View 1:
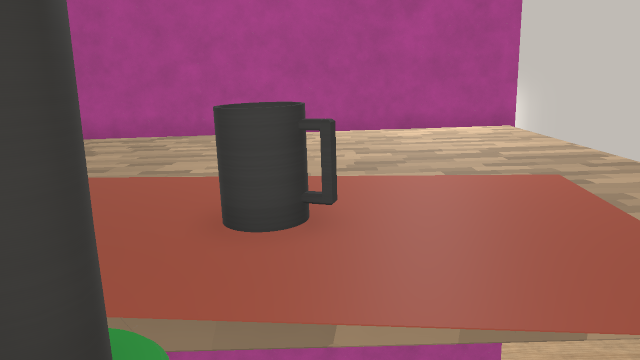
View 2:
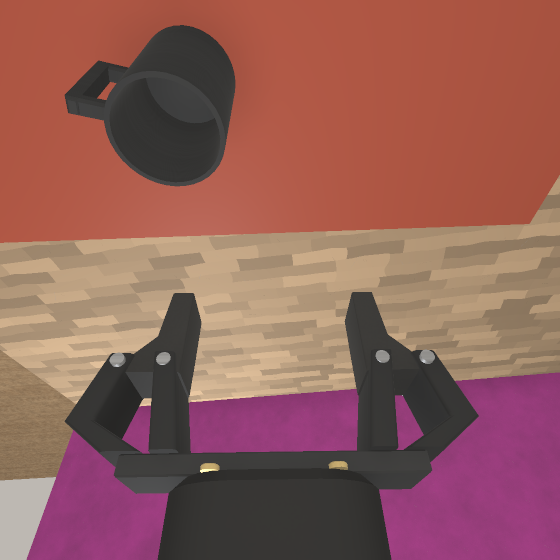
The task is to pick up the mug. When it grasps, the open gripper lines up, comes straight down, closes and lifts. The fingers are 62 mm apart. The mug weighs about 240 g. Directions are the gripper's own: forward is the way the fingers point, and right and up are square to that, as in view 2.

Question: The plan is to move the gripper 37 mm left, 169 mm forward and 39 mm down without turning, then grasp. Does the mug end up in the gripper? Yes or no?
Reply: No
